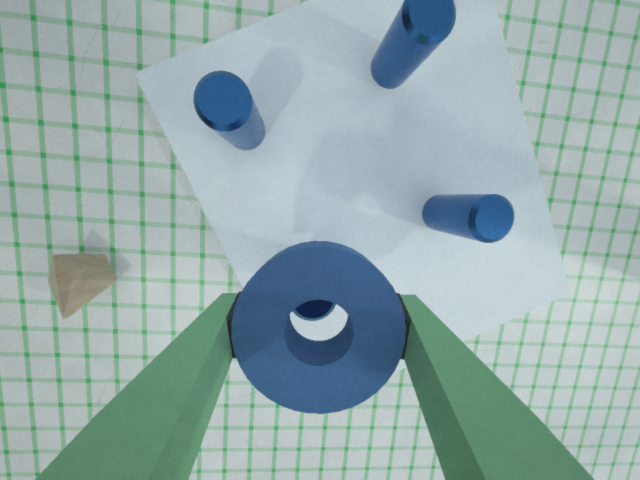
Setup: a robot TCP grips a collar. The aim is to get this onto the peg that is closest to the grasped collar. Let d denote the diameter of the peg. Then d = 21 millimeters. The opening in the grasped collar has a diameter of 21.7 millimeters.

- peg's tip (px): [313, 299]
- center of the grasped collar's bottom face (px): [318, 313]
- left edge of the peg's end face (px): [292, 303]
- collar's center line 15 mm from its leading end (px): [318, 330]
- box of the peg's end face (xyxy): [292, 279, 333, 318]
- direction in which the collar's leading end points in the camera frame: [-0.01, -0.11, 0.99]
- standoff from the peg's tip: 11.8 mm
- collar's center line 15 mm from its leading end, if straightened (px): [322, 332]
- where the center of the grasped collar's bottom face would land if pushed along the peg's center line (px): [316, 301]
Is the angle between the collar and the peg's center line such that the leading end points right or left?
right
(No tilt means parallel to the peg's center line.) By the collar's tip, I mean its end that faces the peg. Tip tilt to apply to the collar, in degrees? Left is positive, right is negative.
+4°
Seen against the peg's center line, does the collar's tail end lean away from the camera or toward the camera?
toward
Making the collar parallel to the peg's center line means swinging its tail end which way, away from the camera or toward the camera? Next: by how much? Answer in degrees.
away, 4 deg
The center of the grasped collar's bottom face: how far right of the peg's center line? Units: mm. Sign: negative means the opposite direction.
1.3
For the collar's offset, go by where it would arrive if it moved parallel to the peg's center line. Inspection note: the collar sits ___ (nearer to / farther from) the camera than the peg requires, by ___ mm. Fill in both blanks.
Farther from, 1.0 mm
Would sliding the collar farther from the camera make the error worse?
Yes
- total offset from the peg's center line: 1.6 mm
